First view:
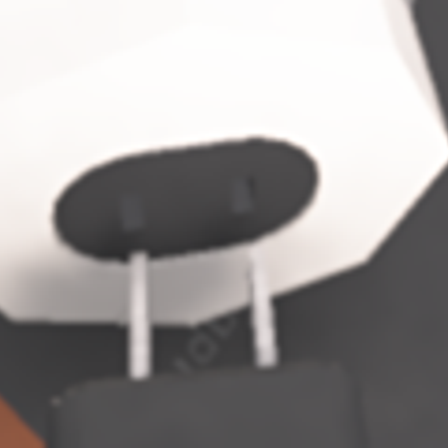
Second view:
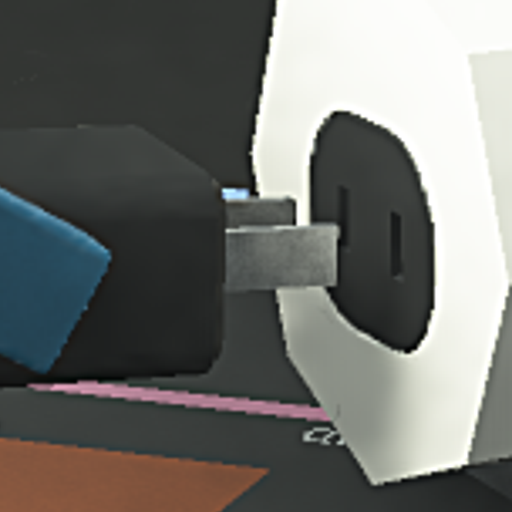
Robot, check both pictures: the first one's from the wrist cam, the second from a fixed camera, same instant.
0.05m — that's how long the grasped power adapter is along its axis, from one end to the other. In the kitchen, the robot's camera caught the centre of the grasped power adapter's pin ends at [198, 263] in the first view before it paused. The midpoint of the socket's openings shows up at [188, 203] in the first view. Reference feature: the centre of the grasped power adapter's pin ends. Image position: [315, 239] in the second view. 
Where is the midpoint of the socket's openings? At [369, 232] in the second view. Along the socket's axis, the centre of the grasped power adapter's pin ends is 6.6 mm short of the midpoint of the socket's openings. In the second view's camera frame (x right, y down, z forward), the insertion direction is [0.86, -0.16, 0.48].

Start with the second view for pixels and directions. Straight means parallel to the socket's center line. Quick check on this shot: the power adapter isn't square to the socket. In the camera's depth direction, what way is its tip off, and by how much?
Toward the camera, 3.4°

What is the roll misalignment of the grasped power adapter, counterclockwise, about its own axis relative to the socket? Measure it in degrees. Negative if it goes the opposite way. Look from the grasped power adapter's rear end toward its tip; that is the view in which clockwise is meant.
0.0

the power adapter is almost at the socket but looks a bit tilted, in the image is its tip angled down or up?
its tip is angled down.

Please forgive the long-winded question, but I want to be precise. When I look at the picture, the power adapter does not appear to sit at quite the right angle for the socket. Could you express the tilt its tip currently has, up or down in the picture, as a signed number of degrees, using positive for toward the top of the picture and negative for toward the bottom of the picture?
-4.2°
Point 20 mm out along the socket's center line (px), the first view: [212, 403]
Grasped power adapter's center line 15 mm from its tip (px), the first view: [205, 418]
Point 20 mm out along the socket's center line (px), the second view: [198, 254]
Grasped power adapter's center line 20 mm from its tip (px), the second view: [135, 249]
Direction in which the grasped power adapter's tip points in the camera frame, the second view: [0.90, -0.08, 0.44]
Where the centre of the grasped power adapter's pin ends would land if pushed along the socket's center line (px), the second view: [370, 232]
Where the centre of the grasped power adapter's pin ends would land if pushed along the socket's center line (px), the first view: [190, 203]

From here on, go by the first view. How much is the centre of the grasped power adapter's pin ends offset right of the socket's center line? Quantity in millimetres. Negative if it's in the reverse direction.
0.3
